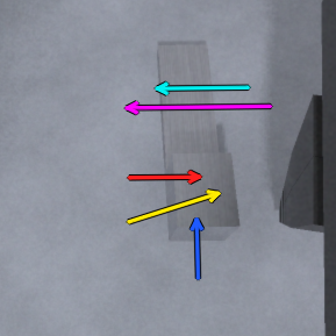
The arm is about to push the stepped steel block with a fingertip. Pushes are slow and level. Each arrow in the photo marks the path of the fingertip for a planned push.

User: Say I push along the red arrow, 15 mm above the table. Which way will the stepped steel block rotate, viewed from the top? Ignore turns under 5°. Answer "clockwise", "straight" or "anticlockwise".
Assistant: anticlockwise
